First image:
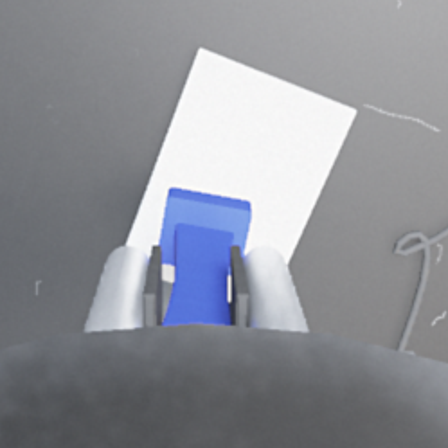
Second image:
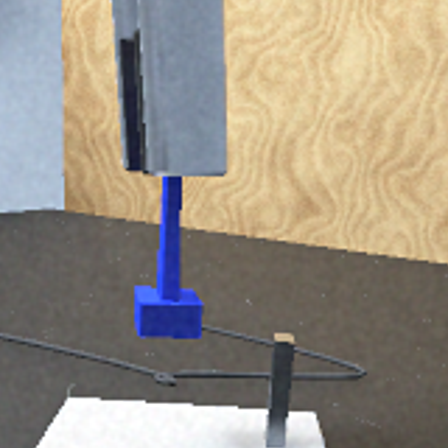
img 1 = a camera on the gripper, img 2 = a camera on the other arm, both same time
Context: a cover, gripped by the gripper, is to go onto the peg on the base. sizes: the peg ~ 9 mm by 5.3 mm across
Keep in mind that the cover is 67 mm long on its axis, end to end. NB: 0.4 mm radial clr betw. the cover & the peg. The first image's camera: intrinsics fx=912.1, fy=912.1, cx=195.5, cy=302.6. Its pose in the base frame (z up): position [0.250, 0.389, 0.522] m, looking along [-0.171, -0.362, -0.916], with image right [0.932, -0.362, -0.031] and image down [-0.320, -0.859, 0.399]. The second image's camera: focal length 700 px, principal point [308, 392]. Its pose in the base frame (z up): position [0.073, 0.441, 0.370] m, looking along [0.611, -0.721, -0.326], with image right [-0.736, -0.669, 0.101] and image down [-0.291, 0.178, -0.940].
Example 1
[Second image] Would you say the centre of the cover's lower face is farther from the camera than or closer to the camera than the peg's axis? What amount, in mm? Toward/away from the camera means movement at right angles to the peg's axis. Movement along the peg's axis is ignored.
closer, 1.8 mm
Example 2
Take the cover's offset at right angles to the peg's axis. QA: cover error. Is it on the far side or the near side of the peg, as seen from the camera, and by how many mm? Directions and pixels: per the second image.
Near side, 1.8 mm
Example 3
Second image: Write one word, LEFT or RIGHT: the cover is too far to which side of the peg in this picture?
LEFT
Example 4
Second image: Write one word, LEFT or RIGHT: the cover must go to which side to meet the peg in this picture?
RIGHT
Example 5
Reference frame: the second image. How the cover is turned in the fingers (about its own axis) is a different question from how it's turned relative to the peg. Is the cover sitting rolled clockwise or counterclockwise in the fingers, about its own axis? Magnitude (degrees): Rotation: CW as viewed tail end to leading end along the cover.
clockwise, 10.1 degrees
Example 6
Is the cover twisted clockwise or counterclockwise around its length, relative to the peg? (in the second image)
counterclockwise
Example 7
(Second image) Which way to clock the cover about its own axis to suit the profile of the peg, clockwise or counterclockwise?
clockwise
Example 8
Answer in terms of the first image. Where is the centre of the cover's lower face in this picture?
[204, 225]
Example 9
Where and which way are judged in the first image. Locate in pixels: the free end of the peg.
[164, 341]
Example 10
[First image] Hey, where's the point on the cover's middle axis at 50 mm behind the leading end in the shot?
[198, 313]
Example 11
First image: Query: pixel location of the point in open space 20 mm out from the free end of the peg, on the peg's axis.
[158, 379]
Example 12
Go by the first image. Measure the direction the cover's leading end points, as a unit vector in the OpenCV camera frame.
[0.03, -0.40, 0.92]
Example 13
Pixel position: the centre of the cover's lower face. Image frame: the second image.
[166, 328]
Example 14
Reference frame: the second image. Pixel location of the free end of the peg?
[284, 337]
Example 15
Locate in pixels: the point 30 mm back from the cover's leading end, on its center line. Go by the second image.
[170, 214]
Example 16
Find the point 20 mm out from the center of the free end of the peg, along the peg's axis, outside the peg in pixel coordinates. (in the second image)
[291, 265]
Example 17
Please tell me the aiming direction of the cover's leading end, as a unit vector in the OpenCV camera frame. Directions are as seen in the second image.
[-0.10, 0.94, 0.33]
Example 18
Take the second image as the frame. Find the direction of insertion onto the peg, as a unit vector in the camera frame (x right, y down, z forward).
[-0.10, 0.94, 0.33]
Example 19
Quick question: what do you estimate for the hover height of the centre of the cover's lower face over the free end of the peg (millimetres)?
0.6 mm
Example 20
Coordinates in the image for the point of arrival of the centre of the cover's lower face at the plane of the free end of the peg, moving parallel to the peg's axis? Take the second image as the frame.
[166, 330]
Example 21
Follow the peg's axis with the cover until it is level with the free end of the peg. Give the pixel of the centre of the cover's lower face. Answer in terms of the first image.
[204, 224]
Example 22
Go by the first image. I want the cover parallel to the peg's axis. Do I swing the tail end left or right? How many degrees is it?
0.0 degrees
